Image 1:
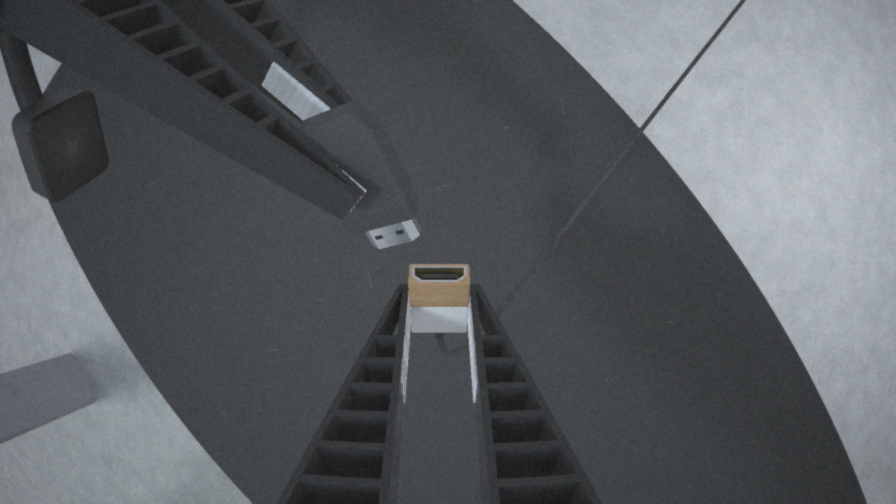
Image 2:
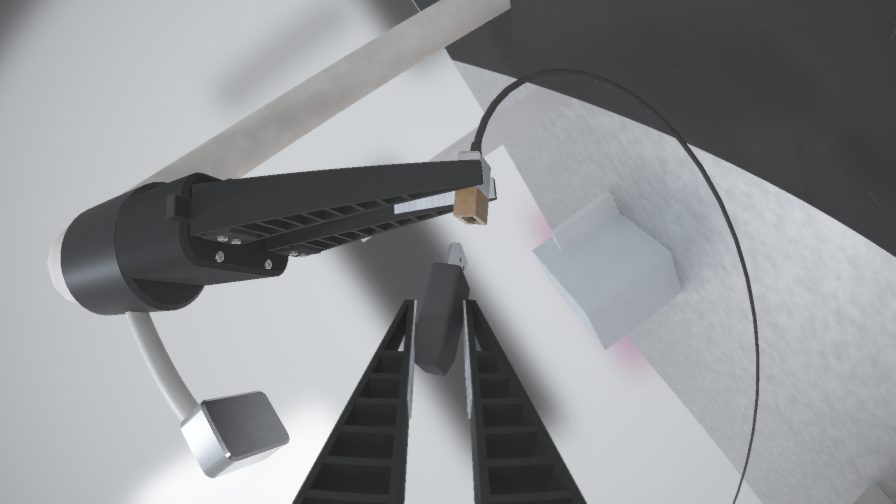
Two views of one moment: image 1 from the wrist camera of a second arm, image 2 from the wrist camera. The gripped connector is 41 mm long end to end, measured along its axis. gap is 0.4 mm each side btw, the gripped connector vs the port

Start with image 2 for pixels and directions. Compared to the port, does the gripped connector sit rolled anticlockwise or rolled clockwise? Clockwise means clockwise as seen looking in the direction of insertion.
clockwise
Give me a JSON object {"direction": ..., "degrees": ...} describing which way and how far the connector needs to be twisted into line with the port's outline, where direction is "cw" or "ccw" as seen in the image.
{"direction": "ccw", "degrees": 4}
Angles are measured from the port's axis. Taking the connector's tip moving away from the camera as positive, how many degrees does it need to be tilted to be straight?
-19°
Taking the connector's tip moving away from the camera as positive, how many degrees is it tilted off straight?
19°
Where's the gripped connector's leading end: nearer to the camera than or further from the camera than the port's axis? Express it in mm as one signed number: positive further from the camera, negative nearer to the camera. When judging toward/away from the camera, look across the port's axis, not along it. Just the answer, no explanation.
-11
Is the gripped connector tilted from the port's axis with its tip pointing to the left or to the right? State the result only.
right
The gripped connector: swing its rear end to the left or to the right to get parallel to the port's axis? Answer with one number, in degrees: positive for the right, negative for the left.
+7
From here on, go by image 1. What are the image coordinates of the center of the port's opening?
[439, 273]
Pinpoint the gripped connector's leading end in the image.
[396, 240]
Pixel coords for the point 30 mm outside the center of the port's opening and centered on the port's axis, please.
[439, 189]
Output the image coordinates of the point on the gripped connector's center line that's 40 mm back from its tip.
[327, 119]
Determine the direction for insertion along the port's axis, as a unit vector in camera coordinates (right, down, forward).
[0.00, 0.74, 0.67]
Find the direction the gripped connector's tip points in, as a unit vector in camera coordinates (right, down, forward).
[0.35, 0.67, 0.65]
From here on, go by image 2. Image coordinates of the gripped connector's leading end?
[458, 252]
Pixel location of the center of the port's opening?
[470, 220]
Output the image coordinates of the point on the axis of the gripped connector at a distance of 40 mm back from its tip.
[431, 367]
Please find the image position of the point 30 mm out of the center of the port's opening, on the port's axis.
[464, 302]
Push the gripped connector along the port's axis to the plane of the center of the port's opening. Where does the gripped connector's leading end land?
[461, 213]
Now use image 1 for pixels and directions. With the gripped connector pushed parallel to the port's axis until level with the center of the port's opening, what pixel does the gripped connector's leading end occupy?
[399, 274]
